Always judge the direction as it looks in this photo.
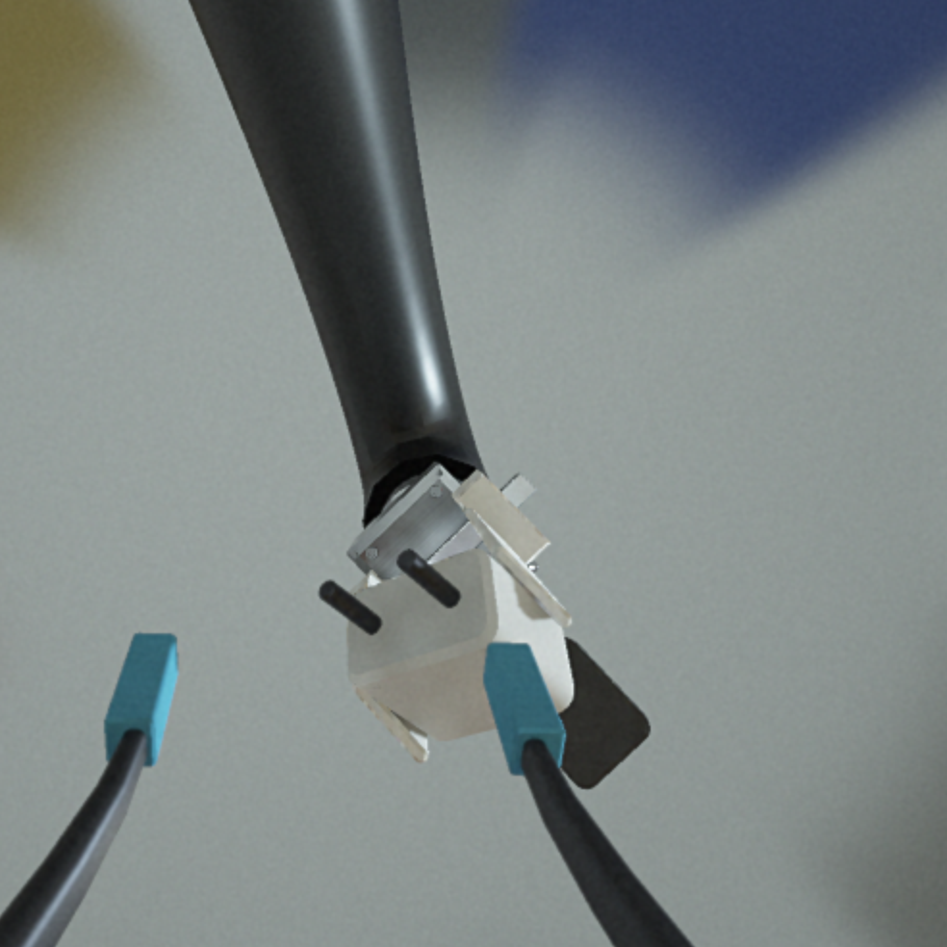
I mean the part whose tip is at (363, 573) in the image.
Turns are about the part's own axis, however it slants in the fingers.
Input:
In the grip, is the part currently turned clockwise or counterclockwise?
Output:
Clockwise
